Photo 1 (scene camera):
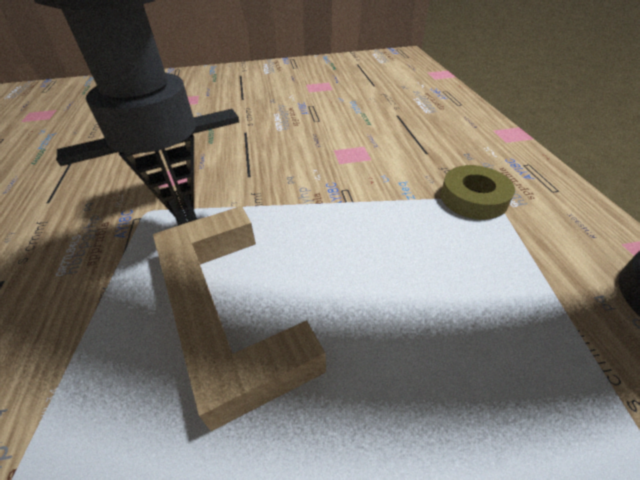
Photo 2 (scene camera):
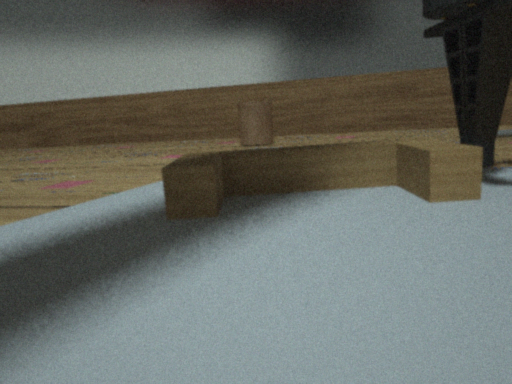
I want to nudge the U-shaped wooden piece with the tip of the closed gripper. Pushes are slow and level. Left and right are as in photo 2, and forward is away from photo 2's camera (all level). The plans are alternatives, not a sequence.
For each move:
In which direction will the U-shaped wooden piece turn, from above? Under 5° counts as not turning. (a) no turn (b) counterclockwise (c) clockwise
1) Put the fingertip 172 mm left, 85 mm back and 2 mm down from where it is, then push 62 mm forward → c
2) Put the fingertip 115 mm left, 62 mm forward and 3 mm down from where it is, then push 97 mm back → b
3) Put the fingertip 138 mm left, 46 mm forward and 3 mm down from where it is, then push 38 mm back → b
